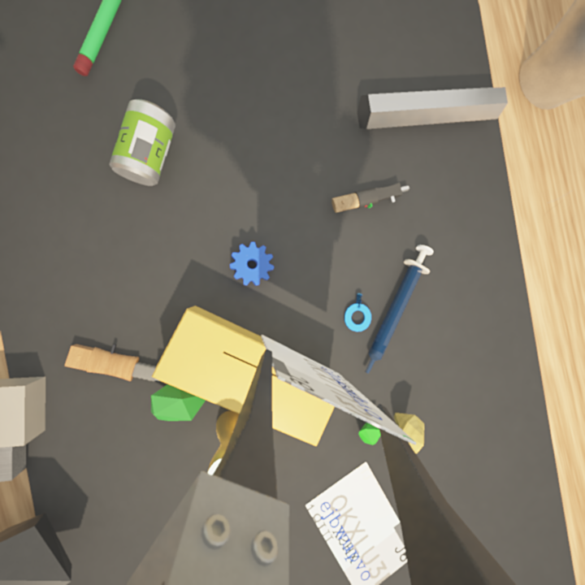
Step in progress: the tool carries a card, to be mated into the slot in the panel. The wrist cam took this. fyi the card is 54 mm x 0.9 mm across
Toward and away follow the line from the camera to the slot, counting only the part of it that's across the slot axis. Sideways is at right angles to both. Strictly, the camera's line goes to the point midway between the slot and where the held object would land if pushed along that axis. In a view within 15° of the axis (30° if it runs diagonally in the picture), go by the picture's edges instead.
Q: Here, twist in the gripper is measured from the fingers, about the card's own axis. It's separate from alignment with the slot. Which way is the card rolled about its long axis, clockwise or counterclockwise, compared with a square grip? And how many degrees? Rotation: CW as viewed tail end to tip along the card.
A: 0°

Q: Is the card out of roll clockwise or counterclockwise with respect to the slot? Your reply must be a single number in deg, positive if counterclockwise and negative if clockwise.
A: -1

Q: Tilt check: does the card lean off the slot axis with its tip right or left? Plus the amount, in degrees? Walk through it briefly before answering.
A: Tip at [300, 355]
50 mm back along its center line: [321, 379]
If it were straight, that would be at [322, 378]
The difference has a component of 1.3 px left
At about 2.25 px/mm, that's 1.3 / 2.25 = 0.6 mm
Its tail end leans asin(0.6 / 50) = 1° that way, so its tip points right
=> Right, 1°

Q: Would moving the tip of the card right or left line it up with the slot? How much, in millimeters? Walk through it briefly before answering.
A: Tip at [300, 355], slot at [264, 370]
Gap along the axis ≈ 5.2 mm
Pushed straight in, it lands at [299, 353]
Its miss has a component of 38.7 px right
Scale that way ≈ 1.65 px/mm
Offset = 38.7 / 1.65 = 23.5 mm
=> Left, 23.5 mm
